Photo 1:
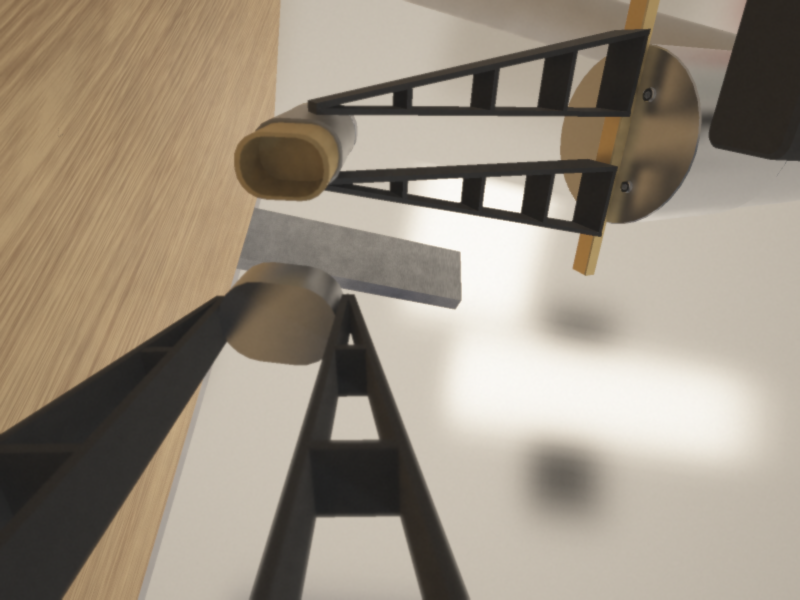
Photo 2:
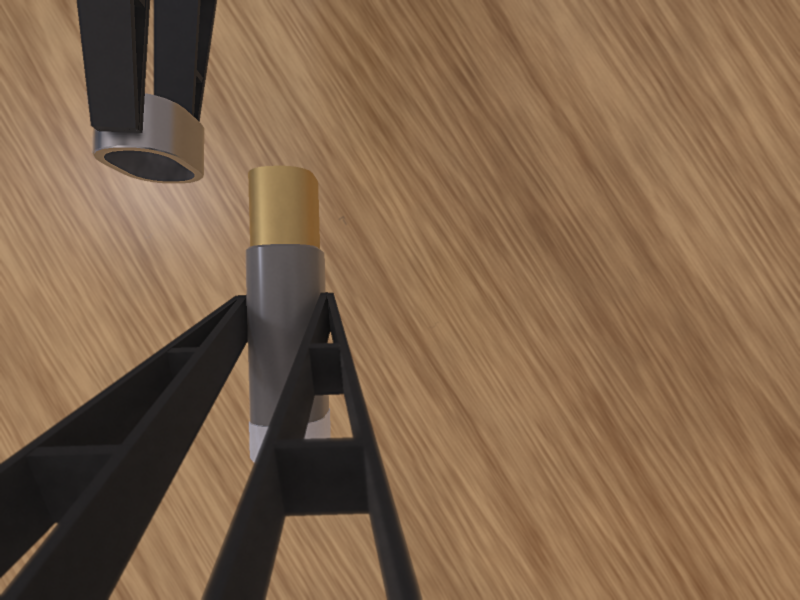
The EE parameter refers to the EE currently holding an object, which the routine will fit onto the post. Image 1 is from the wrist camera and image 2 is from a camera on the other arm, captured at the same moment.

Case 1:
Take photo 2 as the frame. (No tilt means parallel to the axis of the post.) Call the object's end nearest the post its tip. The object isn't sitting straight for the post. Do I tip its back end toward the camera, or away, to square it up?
Toward

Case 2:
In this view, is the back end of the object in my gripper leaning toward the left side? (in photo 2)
No

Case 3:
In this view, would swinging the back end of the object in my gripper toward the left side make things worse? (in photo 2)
No

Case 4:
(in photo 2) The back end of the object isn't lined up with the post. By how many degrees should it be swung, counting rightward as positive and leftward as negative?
-2°

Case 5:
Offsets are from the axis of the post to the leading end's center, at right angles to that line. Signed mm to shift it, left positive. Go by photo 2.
-32.3 mm

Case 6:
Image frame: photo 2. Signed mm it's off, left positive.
32.3 mm
